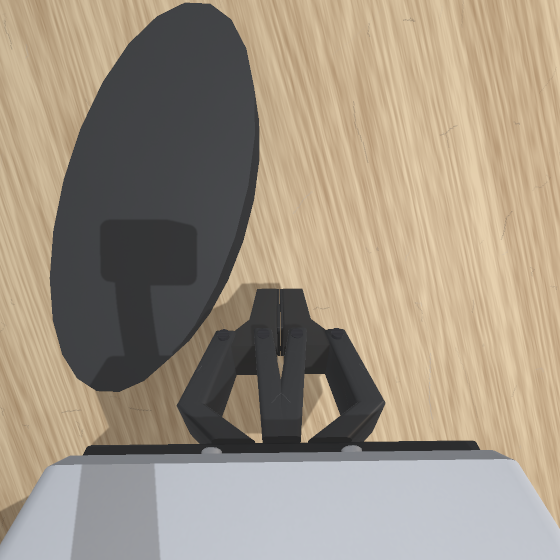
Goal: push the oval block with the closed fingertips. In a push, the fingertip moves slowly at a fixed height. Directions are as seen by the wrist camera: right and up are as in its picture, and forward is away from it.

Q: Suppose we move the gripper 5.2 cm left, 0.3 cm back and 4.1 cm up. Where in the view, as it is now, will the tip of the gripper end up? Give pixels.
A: [171, 217]

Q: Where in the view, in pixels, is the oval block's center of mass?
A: [163, 213]

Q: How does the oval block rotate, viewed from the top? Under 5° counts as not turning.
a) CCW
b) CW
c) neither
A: c
